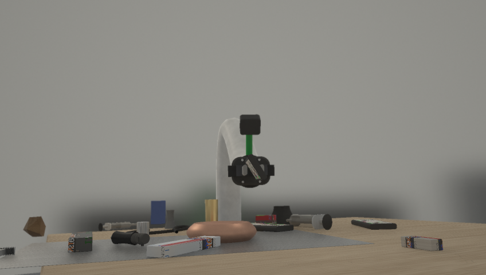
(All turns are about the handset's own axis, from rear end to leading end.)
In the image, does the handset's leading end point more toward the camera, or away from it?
toward
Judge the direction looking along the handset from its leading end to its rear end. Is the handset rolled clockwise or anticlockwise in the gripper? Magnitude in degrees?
31° anticlockwise
